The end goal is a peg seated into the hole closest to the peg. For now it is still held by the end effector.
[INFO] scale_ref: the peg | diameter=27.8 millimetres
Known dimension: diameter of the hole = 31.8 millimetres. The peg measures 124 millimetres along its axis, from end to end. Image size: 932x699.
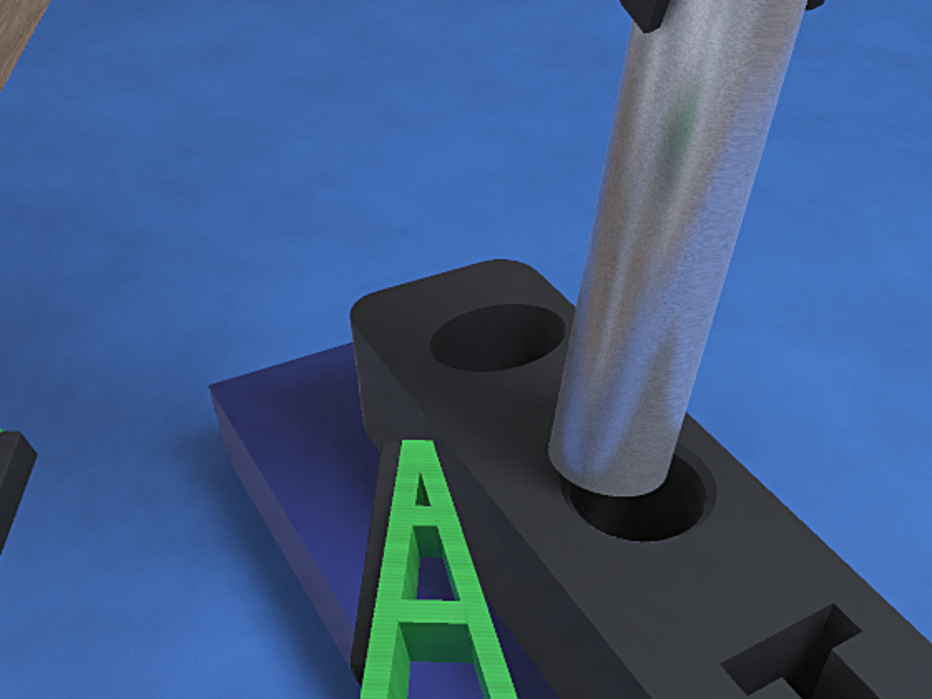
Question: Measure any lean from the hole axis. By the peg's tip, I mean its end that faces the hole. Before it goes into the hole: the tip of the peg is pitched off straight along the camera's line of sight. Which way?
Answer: Toward the lens

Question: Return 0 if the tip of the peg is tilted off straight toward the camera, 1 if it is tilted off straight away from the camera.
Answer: 0

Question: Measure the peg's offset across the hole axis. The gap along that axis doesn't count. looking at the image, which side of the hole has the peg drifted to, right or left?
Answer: left

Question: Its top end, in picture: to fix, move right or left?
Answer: left

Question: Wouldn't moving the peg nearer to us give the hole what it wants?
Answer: Yes

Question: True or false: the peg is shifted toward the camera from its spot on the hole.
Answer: False

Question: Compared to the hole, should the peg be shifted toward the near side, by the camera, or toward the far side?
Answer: Toward the near side, 4.4 mm.
